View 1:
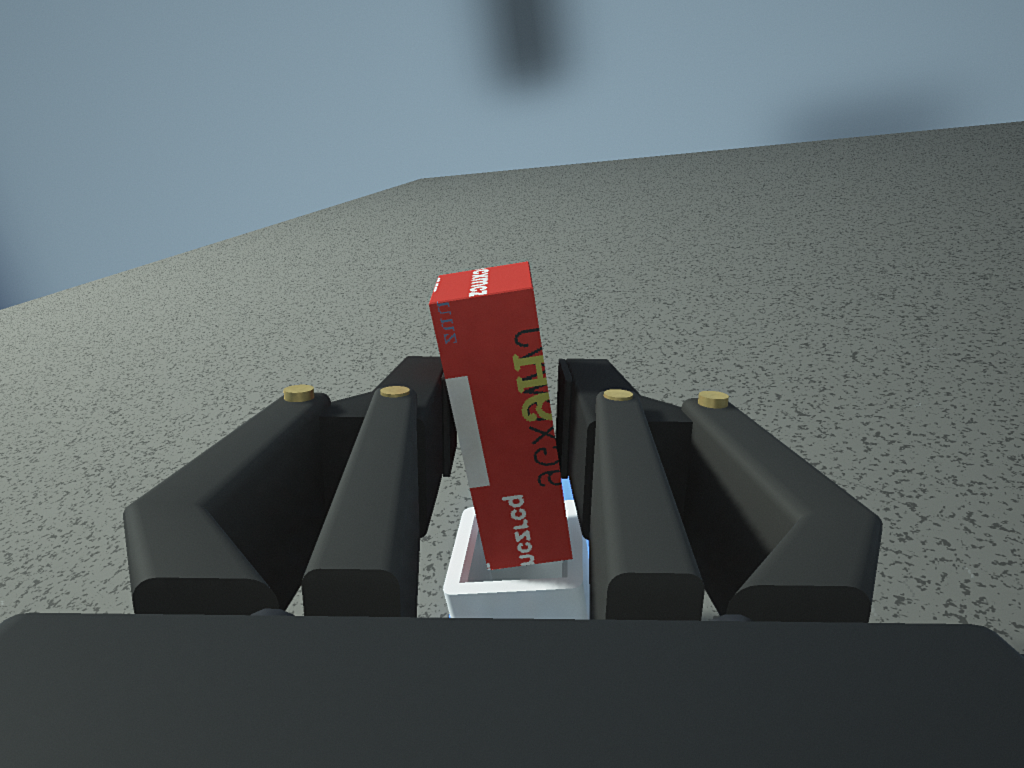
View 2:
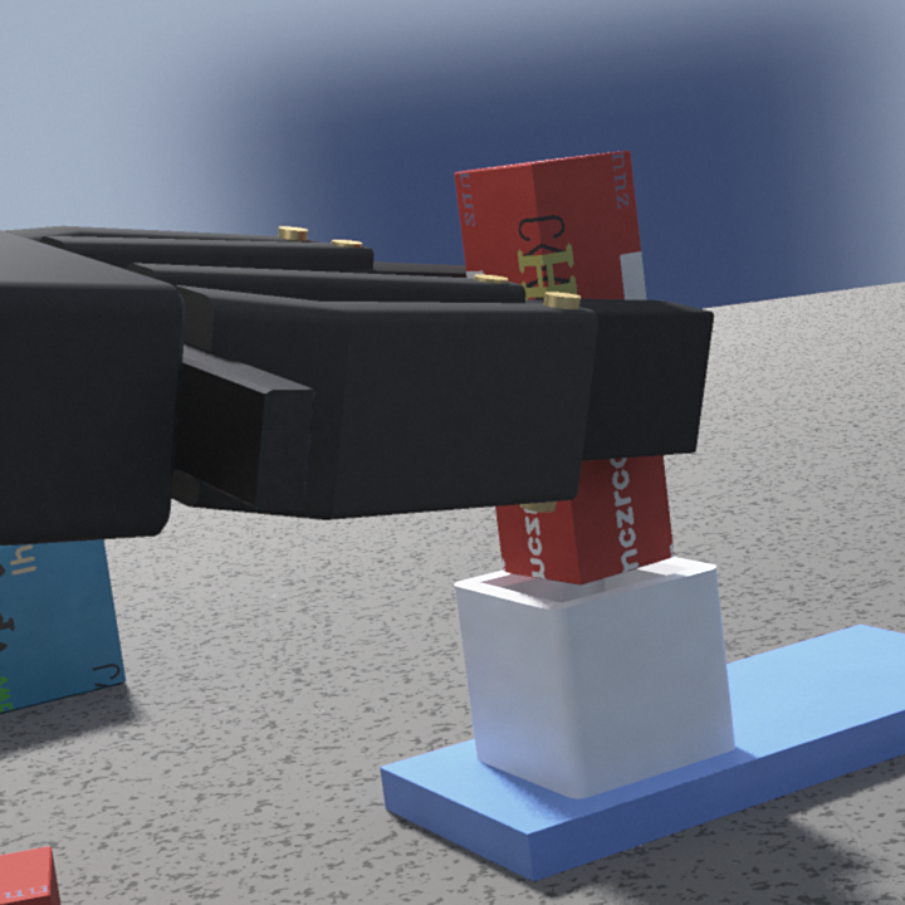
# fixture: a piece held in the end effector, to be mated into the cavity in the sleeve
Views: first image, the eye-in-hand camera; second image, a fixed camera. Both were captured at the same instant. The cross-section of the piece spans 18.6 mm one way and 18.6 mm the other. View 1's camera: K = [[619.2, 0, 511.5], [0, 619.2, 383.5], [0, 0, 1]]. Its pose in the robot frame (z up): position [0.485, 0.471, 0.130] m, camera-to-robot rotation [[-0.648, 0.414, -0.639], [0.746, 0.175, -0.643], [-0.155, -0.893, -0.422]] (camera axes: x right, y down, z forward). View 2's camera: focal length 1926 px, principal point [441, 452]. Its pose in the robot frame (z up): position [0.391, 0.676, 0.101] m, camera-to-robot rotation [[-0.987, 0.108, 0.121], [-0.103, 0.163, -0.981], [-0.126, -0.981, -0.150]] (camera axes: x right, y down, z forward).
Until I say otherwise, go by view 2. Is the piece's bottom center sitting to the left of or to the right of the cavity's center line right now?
Right

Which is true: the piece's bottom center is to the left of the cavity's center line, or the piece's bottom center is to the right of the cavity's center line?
Right

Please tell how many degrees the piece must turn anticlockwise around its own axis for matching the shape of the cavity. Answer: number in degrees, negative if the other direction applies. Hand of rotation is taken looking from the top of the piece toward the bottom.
-6

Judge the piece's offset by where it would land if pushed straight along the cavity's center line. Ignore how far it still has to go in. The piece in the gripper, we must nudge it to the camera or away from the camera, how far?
Away from the camera, 3.1 mm.

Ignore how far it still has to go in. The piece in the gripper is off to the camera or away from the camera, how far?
To the camera, 3.1 mm.
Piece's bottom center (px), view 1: [528, 537]
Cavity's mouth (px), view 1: [516, 543]
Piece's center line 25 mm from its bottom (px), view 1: [511, 444]
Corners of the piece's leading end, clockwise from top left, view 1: [489, 518], [565, 507], [573, 559], [488, 571]
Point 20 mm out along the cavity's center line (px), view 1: [503, 471]
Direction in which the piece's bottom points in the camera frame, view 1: [0.15, 0.89, 0.42]
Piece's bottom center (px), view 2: [588, 565]
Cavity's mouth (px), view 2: [583, 575]
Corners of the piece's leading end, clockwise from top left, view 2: [503, 573], [595, 547], [674, 558], [580, 585]
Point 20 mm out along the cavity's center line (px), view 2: [567, 447]
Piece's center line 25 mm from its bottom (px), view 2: [569, 403]
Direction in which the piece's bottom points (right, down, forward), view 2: [0.12, 0.98, 0.15]
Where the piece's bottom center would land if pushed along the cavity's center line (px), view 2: [589, 579]
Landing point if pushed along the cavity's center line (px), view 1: [530, 544]
